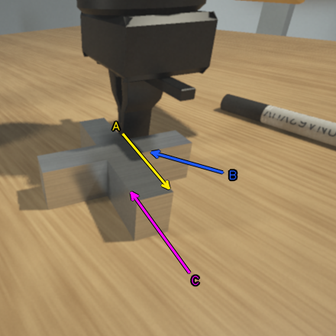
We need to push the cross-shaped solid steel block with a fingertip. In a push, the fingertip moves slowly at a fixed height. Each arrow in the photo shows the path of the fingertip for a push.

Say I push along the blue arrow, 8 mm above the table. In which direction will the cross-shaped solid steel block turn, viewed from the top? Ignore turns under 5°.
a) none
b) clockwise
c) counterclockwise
c
